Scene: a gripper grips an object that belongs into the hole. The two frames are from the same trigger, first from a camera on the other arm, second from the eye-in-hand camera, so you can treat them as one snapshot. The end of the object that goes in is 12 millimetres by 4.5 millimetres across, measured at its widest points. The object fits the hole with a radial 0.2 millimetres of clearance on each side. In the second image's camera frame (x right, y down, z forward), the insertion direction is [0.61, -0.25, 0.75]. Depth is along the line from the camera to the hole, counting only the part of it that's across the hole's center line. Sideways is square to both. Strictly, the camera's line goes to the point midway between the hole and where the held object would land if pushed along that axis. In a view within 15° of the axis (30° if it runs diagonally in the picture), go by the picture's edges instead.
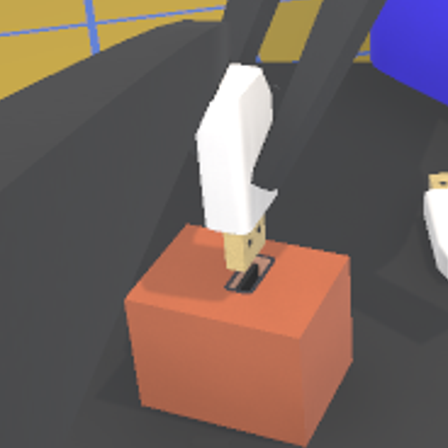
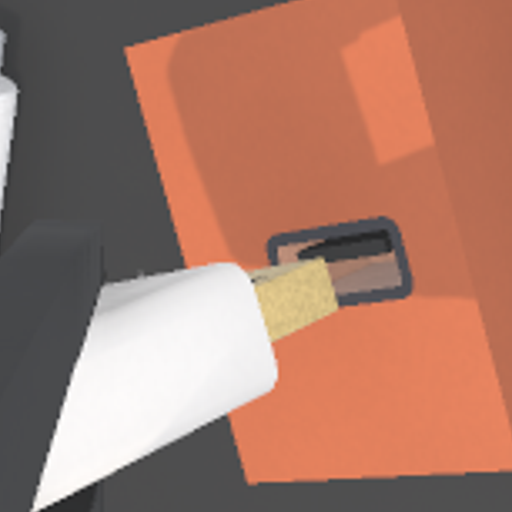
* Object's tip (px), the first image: (246, 255)
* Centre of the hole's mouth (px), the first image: (250, 273)
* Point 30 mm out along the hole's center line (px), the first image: (240, 159)
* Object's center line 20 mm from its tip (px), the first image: (239, 179)
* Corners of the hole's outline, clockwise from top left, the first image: (251, 255), (271, 259), (249, 291), (228, 287)
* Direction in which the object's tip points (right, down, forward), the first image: [0.02, 0.85, 0.53]
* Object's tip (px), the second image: (277, 292)
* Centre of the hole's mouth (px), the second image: (338, 265)
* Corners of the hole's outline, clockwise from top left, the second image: (275, 247), (388, 228), (403, 285), (290, 301)
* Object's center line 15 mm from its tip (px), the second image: (155, 348)
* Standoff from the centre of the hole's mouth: 6.3 mm
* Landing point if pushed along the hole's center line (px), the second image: (323, 271)
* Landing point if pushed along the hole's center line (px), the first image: (248, 277)
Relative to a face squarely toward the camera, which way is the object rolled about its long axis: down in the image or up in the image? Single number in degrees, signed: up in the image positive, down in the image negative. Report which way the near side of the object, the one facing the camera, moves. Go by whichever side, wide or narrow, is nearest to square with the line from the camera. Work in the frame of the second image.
-10.9
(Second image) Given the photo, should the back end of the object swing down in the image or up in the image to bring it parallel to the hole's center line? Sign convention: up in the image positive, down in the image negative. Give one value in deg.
0.0
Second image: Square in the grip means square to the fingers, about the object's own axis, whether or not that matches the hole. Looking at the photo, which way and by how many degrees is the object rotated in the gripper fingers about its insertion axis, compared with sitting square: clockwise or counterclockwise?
counterclockwise, 23.3°
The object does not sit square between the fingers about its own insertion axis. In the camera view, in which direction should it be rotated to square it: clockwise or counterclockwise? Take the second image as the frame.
Clockwise
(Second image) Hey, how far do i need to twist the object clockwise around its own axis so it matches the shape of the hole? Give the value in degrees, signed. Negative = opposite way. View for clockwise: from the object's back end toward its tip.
1.4
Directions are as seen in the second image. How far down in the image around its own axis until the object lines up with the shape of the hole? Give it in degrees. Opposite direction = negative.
1.4
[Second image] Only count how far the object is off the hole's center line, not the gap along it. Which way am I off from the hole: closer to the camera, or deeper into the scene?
Deeper into the scene.
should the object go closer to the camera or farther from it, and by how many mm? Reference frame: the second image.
closer to the camera, 1.7 mm
